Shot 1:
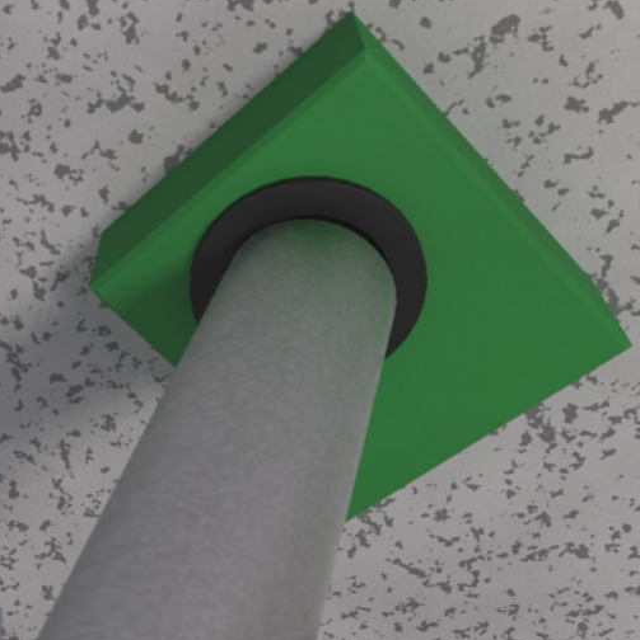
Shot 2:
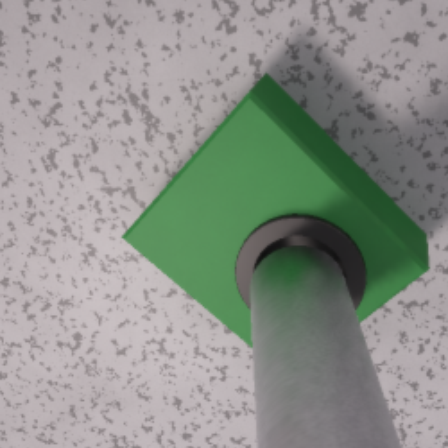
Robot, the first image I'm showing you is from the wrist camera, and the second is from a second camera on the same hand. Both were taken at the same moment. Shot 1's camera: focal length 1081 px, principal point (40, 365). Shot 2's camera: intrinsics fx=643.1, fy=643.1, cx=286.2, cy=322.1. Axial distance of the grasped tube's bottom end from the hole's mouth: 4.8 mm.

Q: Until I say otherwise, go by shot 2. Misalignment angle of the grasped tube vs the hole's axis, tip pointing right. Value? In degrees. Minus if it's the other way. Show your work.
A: Tip at (297, 289)
50 mm back along its center line: (313, 373)
If it were straight, that would be at (271, 378)
The difference has a component of 38.1 px right
At about 3.71 px/mm, that's 38.1 / 3.71 = 10.3 mm
Its tail end leans asin(10.3 / 50) = 12° that way, so its tip points left
Answer: -12
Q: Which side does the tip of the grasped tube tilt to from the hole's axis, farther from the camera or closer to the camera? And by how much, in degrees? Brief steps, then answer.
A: Tip at (297, 289)
50 mm back along its center line: (313, 373)
If it were straight, that would be at (271, 378)
The difference has a component of 13.6 px closer to the camera
At about 2.95 px/mm, that's 13.6 / 2.95 = 4.6 mm
Its tail end leans asin(4.6 / 50) = 5° that way, so its tip points farther from the camera
Answer: farther, 5°
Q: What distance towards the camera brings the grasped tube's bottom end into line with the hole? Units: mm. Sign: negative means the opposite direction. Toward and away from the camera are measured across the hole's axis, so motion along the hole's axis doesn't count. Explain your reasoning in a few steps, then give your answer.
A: Shot 2: tip at (297, 289), hole at (299, 279)
Shot 1: tip at (308, 296), hole at (306, 290)
Let g be the gap along the axis, d the offset away from shot 2's camera, and s the offset to the right in shot 2
s ≈ 0.3 mm
In shot 2 it looks 3.5 mm out along the axis: 0.49 g + 0.87 d = 3.5
In shot 1 it looks 1.1 mm out along the axis: 0.46 g - 0.79 d - 0.4 s = 1.1
Solving: g = 4.9 mm, d = 1.3 mm
Answer: +1.3
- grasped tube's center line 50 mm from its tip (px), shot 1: (251, 448)
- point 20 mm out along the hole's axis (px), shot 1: (312, 342)
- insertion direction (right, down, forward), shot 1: [0.15, -0.52, 0.84]
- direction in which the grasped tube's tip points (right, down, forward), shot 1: [0.37, -0.52, 0.77]
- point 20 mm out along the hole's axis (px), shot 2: (290, 309)
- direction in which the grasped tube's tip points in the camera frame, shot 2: [-0.07, -0.49, 0.87]
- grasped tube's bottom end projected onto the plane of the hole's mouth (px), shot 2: (299, 282)
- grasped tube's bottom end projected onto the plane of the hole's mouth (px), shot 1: (306, 284)
